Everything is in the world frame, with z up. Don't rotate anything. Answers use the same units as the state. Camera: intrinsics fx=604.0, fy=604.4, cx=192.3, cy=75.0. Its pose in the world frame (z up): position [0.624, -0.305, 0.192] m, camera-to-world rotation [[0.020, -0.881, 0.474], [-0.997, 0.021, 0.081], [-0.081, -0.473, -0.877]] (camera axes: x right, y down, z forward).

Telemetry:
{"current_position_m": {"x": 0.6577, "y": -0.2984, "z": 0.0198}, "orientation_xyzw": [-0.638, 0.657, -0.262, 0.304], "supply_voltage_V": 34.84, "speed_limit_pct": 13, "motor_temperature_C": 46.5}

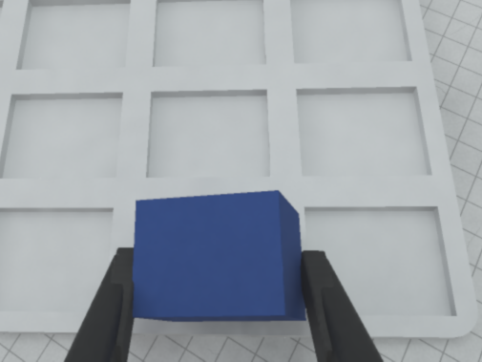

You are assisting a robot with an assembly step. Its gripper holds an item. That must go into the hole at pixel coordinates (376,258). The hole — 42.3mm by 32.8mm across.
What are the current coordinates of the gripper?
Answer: {"x": 0.6577, "y": -0.2984, "z": 0.0198}
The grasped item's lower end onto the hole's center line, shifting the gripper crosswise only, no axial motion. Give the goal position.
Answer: {"x": 0.6630, "y": -0.3415, "z": 0.0198}
